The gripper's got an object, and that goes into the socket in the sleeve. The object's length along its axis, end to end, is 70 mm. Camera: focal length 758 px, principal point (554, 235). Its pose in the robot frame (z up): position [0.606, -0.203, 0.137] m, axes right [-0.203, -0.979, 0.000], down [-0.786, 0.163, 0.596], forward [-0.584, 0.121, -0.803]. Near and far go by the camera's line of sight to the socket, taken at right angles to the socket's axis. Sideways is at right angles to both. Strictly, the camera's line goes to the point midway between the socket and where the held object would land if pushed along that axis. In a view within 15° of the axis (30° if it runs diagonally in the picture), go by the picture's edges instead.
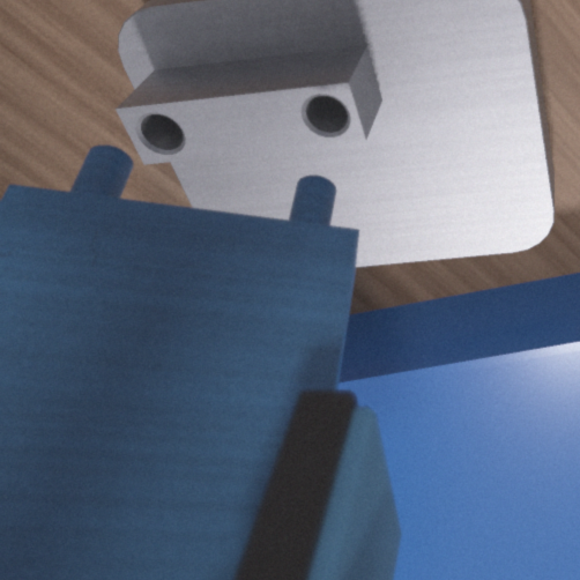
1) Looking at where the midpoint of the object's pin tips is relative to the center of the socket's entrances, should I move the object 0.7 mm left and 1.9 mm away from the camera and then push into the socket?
Not yet. Swing the object's rear end 11.6° left and 10.8° towards the camera, pivoting on its leading end. Roll it 21.4° counterclockwise, as seen from its rear end. Then make that move, and slide it straight in.
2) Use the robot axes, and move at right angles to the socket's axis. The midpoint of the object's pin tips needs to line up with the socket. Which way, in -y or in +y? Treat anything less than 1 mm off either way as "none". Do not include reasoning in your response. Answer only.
+y
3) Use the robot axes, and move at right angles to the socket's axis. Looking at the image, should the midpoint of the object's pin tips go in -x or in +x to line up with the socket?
-x
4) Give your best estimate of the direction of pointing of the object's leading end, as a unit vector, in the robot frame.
[0.27, -0.02, -0.96]
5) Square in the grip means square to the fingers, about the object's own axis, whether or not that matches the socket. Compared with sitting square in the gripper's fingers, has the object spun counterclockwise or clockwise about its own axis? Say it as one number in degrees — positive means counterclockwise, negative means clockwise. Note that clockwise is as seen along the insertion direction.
-14.9
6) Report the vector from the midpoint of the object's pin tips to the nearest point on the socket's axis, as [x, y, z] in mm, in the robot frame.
[-0.6, 2.0, 0.0]
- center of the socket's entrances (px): (242, 125)
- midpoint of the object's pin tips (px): (217, 171)
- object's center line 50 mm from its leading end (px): (102, 531)
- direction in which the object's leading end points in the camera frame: [-0.03, -0.79, 0.61]
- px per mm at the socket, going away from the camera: 5.1
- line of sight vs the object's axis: 50.7°
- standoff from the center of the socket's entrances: 15.5 mm
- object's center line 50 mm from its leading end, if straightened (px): (19, 464)
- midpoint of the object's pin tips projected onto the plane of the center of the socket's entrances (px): (252, 119)
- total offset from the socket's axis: 2.1 mm
